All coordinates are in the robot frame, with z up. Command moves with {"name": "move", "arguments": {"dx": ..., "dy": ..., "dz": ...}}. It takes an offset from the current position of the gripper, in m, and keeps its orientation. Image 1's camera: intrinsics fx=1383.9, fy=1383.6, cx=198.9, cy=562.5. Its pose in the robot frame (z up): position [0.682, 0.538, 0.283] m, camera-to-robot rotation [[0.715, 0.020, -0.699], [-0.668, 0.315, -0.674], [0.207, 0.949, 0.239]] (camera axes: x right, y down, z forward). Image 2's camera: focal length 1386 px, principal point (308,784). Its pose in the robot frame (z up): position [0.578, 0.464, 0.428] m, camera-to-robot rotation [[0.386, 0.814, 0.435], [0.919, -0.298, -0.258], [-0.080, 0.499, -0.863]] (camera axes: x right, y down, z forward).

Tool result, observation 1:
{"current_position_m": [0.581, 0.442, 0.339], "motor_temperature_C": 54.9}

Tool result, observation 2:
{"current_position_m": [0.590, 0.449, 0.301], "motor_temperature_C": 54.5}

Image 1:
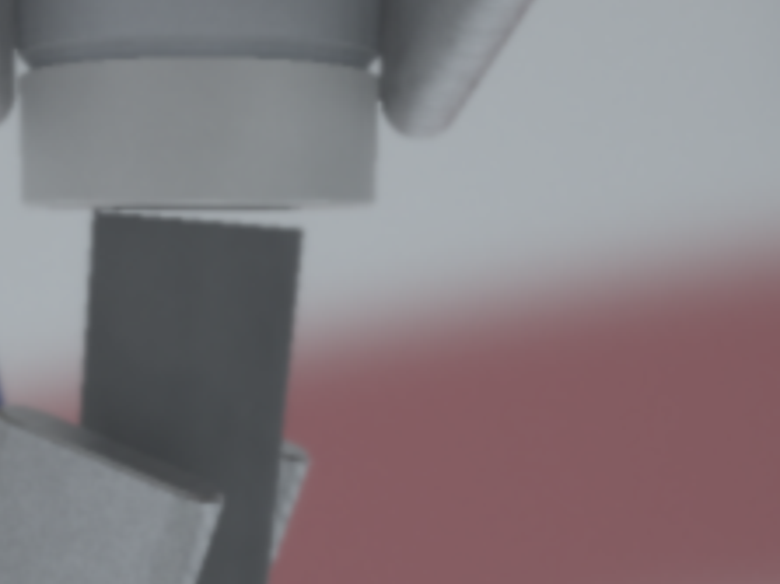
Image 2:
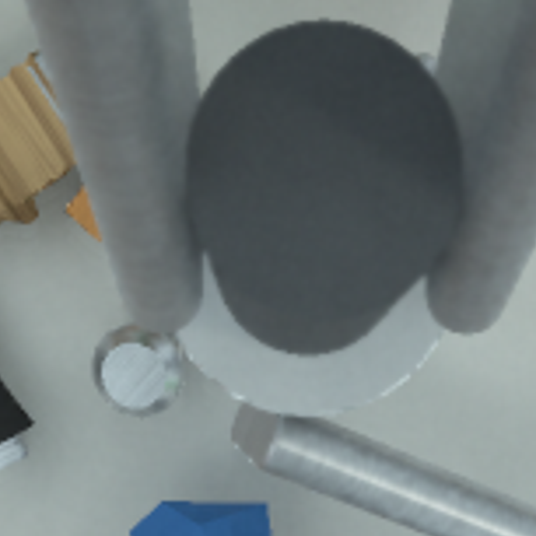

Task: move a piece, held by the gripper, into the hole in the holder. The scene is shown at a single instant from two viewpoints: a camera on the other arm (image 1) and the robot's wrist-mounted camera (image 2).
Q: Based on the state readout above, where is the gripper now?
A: [0.590, 0.449, 0.301]
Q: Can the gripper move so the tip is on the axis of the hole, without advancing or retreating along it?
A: {"name": "move", "arguments": {"dx": 0.000, "dy": 0.000, "dz": 0.000}}
